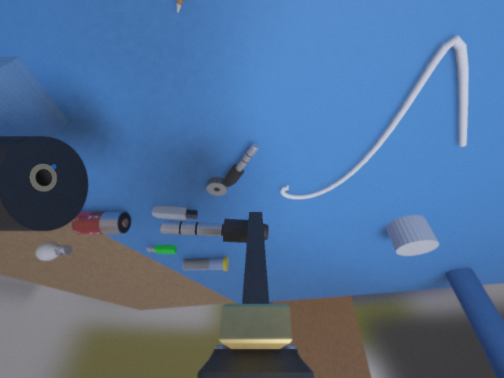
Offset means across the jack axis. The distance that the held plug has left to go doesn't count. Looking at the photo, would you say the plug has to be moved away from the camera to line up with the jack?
No

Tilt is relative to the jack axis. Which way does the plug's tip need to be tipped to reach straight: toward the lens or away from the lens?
Away from the lens, by 5°.

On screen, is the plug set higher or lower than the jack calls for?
lower

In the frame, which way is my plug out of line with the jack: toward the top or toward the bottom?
bottom

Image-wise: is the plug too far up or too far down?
Too far down

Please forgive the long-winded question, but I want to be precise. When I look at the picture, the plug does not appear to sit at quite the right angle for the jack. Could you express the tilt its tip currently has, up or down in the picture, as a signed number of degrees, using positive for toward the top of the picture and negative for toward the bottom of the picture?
+3°

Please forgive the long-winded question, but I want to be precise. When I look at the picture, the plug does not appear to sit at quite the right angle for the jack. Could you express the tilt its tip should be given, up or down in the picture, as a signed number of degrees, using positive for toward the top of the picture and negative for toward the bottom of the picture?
-3°

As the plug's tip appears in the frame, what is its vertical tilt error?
Tip tilted up
